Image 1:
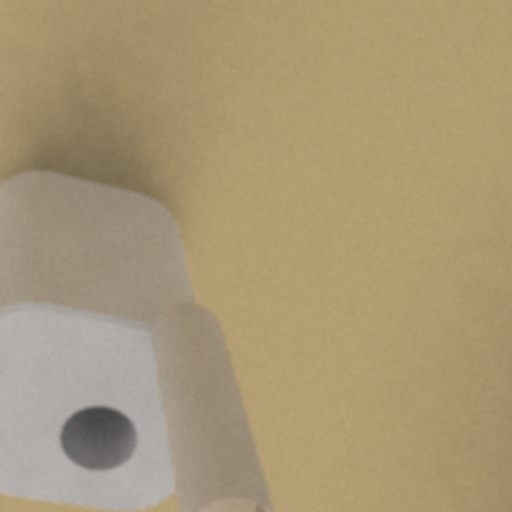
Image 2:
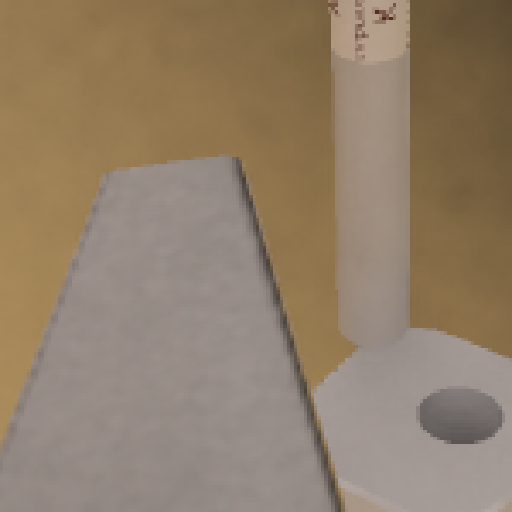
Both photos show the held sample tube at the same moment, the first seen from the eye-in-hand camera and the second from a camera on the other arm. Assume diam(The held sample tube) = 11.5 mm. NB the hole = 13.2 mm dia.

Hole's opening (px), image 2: (460,415)
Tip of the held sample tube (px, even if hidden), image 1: (186,334)
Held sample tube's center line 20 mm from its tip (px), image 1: (200,398)

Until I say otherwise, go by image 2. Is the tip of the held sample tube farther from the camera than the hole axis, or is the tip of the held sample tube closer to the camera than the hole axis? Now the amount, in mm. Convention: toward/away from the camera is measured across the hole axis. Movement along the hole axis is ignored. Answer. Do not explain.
20 mm farther
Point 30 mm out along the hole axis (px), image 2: (467,258)
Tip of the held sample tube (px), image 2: (373,328)
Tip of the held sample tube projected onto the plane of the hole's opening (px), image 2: (373,329)
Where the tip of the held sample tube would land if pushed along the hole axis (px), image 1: (185,333)
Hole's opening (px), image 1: (99,439)
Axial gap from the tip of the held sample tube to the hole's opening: 0 mm

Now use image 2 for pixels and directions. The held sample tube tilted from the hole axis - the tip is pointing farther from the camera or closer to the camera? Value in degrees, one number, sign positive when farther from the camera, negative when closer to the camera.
-1

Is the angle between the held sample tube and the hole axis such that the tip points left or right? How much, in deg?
1° right
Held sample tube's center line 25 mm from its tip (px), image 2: (372,199)

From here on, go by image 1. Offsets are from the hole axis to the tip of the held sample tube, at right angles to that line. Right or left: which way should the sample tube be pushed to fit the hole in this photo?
It should be pushed to the left.

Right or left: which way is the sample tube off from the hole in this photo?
It's off to the right.
